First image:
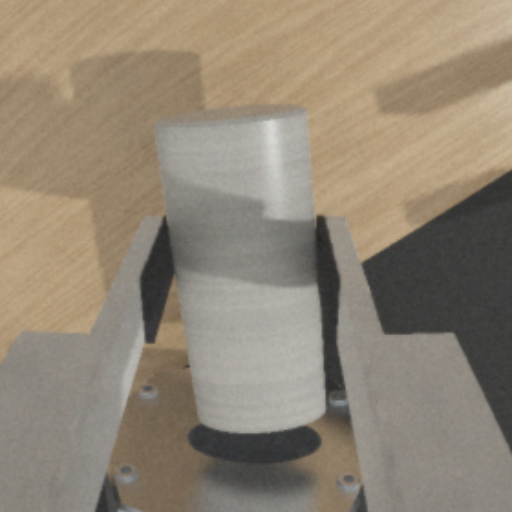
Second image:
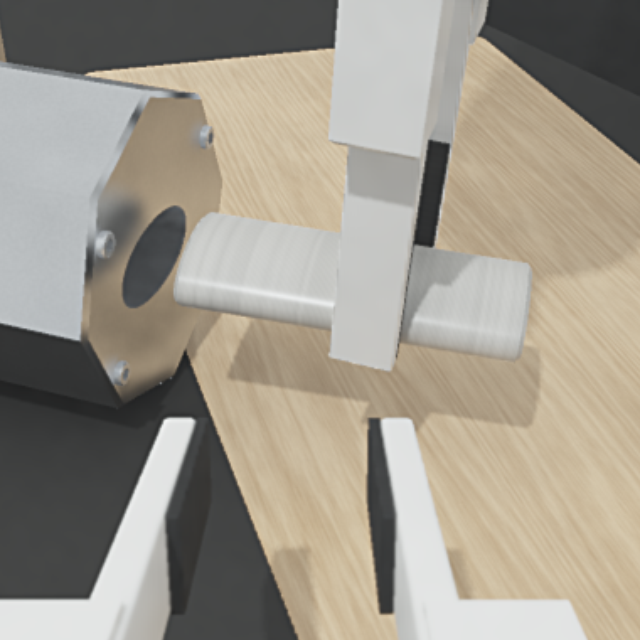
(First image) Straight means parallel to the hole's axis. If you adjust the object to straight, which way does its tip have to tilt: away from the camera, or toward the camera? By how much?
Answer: Away from the camera, 2.3 degrees
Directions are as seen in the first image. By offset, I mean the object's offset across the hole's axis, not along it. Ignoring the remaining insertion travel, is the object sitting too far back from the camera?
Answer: No.
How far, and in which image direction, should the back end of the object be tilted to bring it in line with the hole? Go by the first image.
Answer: 6.6° to the right
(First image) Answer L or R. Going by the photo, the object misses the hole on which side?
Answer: R
